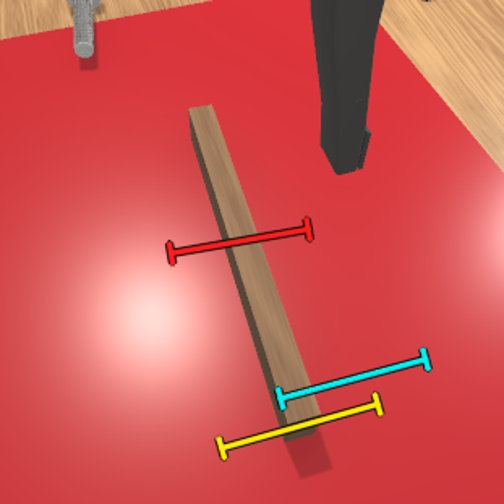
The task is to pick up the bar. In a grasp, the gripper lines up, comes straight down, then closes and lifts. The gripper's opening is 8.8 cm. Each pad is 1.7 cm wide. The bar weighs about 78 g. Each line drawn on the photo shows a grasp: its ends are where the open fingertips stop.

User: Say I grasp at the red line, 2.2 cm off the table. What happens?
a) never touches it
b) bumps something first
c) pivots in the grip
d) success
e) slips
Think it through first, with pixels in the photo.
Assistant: Open fingertips: (171, 253) and (308, 229)
Way in: clear.
The fingers overlap it by 0.9 cm from their tips.
Width at the pads: 1.8 cm
Once gripped, the pads press on it head-on.
Weight: about 78 g
Center of mass: (242, 248), 0.1 cm horizontally from the middle of where it's gripped
The pads can hold that.
Answer: d
